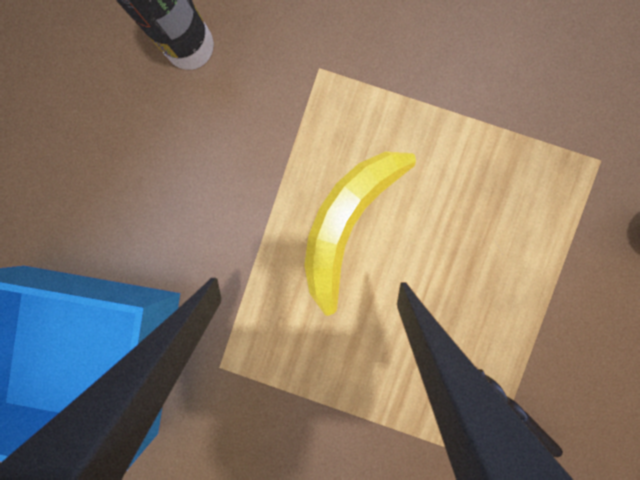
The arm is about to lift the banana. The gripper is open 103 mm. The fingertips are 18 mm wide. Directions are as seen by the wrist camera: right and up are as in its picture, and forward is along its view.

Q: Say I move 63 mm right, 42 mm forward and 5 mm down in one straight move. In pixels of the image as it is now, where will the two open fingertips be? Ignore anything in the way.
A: (326, 284) and (467, 288)

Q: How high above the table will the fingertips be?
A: 35 mm

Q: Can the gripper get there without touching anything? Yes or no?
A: Yes
